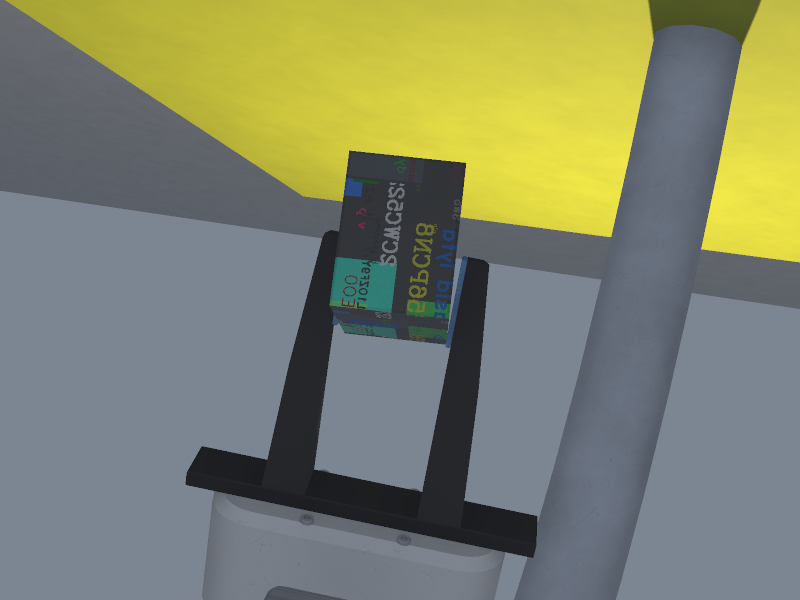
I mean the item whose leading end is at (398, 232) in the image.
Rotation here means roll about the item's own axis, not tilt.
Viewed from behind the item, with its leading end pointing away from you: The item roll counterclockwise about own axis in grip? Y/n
no

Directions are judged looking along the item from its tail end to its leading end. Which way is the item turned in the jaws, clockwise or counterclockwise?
clockwise

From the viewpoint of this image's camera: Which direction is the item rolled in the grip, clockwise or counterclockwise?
counterclockwise
